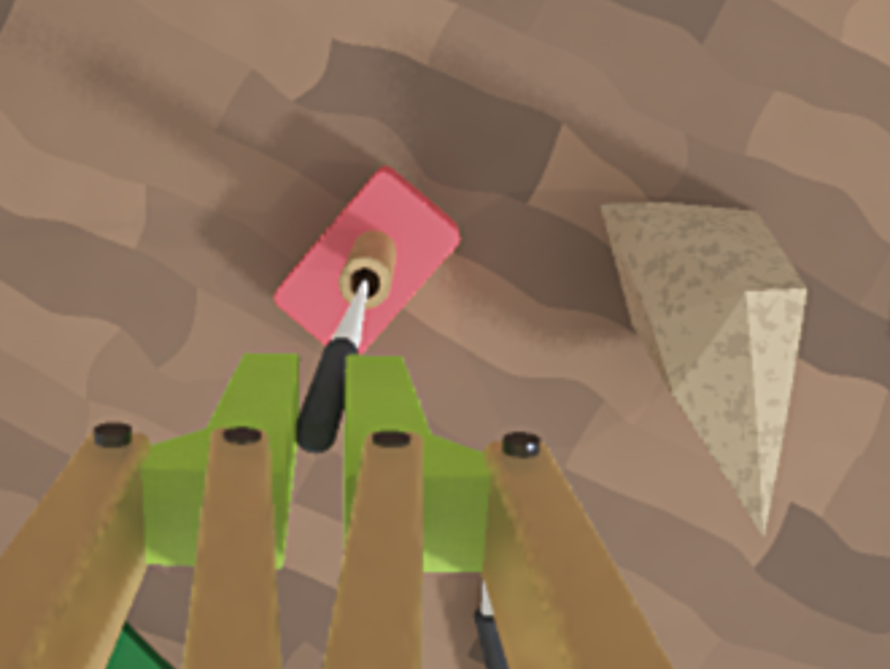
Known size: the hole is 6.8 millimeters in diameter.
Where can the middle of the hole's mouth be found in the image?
(364, 283)
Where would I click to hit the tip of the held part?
(364, 284)
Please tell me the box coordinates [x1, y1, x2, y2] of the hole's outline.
[348, 267, 380, 299]
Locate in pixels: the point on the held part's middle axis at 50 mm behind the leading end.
(337, 365)
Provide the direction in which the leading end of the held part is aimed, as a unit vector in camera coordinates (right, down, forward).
[0.12, -0.27, 0.96]
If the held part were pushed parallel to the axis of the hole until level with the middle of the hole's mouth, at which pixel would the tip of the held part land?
(364, 283)
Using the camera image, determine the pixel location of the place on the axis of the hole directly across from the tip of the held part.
(364, 284)
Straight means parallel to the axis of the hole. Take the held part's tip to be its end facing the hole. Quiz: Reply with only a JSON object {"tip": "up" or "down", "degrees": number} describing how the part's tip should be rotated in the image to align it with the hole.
{"tip": "down", "degrees": 6}
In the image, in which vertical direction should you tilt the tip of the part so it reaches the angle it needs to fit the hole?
Down
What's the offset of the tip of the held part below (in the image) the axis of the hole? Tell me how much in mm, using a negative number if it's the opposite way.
0.0
